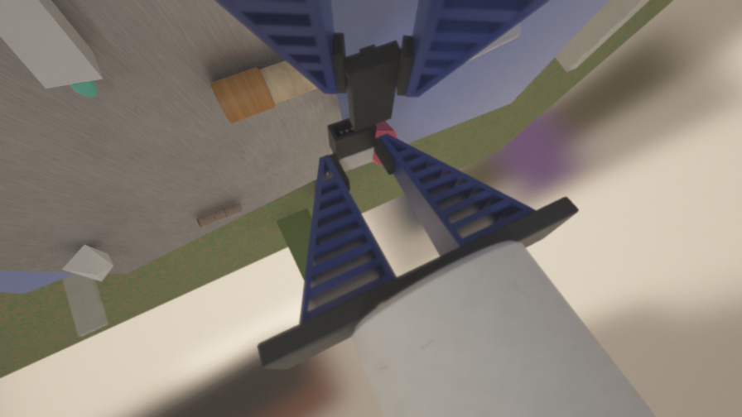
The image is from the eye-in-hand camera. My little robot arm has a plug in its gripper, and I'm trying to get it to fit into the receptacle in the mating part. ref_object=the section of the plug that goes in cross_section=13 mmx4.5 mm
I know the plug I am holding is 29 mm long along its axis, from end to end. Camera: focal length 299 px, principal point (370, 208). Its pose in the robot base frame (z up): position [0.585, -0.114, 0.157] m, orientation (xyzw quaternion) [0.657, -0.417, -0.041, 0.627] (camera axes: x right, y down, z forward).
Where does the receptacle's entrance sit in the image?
(352, 126)
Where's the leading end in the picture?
(370, 119)
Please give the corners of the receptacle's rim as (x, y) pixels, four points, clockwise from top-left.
(331, 126), (366, 115), (372, 125), (337, 137)
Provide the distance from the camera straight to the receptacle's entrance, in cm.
10.8 cm
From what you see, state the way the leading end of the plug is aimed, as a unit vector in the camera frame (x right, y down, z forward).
[-0.02, 0.23, 0.97]
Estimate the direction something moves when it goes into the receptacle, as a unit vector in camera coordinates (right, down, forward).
[-0.07, 0.37, 0.93]
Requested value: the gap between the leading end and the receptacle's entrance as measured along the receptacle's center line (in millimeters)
4.6 mm
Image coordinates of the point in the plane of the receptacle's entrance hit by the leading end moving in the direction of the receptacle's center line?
(369, 128)
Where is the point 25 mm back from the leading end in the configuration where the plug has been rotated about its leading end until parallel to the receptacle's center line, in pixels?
(377, 56)
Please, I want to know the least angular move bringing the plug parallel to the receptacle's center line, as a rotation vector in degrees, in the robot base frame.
[-5, 4, -7]
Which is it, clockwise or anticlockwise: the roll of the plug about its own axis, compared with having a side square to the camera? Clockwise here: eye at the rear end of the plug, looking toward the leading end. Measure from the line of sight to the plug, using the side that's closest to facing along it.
Anticlockwise
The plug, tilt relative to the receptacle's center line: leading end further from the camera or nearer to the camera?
Further
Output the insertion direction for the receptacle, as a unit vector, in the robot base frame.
[-0.76, -0.64, 0.09]
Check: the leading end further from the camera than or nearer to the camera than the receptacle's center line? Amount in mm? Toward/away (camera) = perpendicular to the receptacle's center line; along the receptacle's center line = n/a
Nearer, 0.4 mm
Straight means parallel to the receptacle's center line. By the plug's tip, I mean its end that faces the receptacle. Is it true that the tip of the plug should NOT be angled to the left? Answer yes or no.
no
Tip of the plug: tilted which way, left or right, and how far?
2° to the right
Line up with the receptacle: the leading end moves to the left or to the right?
Left
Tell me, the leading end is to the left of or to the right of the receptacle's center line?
Right
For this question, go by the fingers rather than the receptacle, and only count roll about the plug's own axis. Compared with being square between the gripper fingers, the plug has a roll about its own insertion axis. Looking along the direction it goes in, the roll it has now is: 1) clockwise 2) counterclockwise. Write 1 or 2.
2
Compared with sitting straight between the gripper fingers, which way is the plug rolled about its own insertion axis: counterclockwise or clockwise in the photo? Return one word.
counterclockwise
